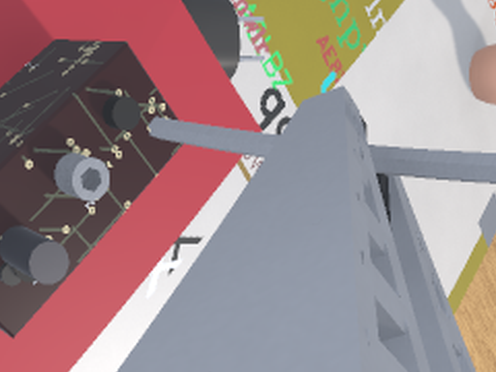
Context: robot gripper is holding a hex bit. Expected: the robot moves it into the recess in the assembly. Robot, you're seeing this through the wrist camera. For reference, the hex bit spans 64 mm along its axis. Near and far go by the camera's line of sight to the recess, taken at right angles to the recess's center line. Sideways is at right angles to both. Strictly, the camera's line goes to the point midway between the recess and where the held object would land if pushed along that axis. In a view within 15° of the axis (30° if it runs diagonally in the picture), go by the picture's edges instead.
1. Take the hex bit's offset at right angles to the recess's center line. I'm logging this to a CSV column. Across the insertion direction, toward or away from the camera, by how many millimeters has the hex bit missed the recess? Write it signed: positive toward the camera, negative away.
-5.1
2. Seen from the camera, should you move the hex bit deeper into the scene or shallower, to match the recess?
Shallower
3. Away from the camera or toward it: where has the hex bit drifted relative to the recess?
Away from it
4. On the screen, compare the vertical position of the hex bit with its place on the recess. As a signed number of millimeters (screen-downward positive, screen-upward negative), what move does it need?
+9.2 mm
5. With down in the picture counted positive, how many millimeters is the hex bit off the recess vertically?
-9.2 mm
